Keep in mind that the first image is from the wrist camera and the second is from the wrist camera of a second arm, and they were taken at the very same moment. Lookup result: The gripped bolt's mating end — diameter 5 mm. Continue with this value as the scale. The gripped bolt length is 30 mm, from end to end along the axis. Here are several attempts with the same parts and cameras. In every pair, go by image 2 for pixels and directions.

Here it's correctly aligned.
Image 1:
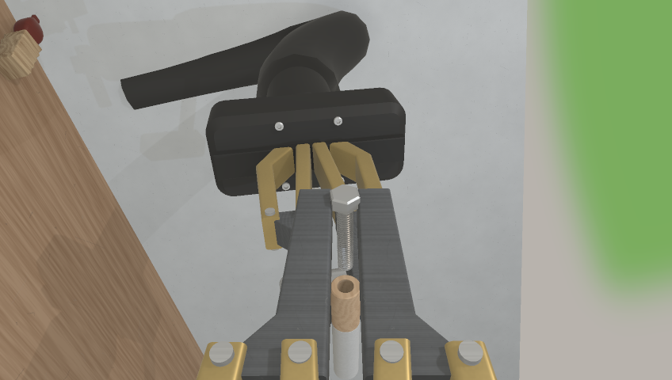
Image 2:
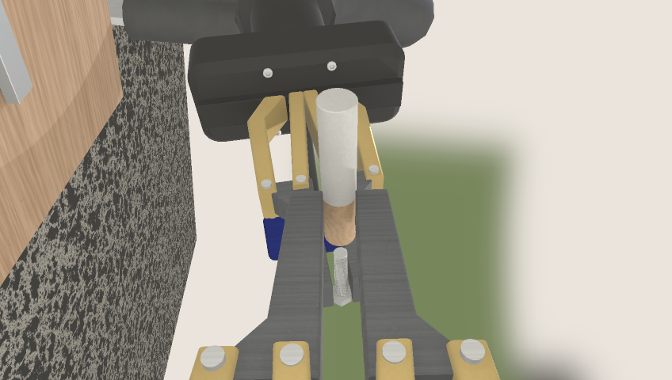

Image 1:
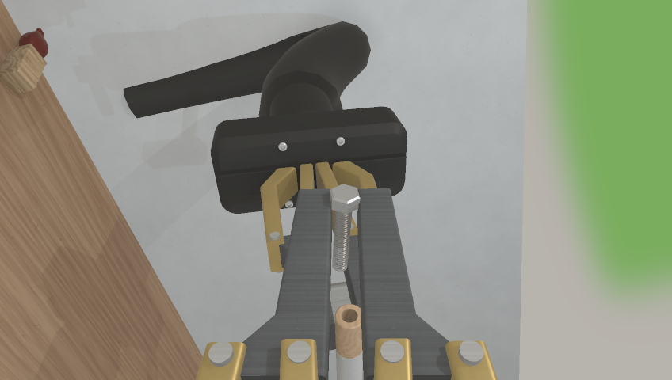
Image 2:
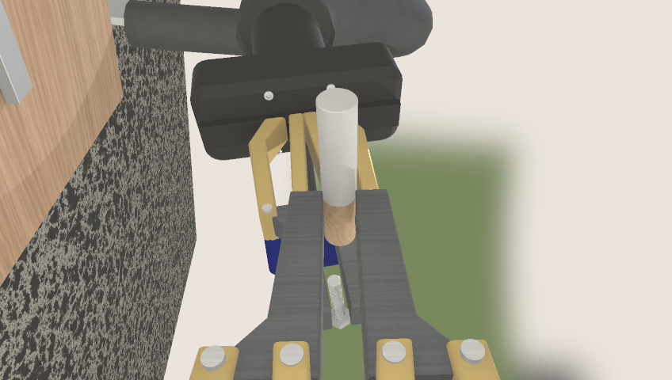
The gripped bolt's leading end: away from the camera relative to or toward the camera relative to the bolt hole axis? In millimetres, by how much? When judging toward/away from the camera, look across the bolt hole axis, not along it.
Toward, 3.6 mm
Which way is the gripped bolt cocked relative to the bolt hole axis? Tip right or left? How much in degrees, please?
Left, 4°
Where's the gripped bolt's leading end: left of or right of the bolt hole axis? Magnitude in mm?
Left, 2.6 mm
